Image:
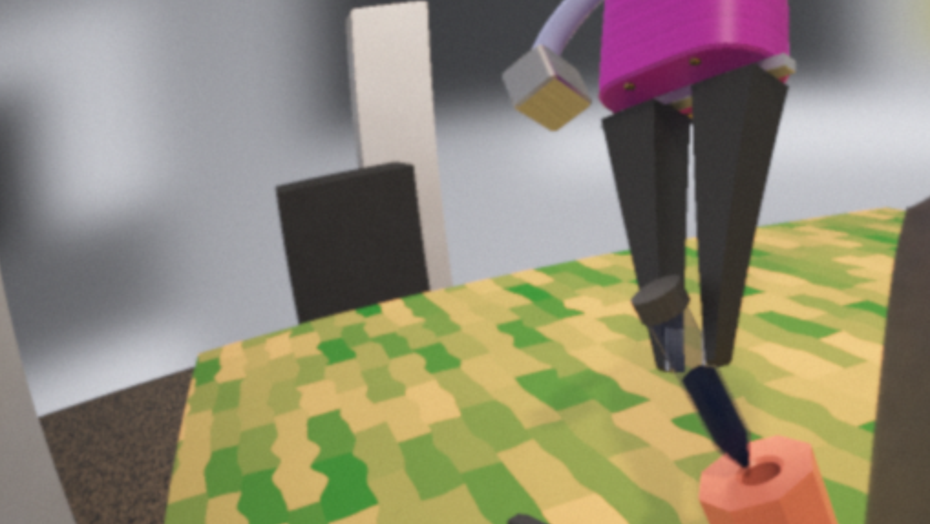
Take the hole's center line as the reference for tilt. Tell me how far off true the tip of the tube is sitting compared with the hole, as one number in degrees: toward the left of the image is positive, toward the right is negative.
-6°
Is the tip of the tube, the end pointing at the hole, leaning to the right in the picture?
Yes
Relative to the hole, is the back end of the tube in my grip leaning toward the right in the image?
No
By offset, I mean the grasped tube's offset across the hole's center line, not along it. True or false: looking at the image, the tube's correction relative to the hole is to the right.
True
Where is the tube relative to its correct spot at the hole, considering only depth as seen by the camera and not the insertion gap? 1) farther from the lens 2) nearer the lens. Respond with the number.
1
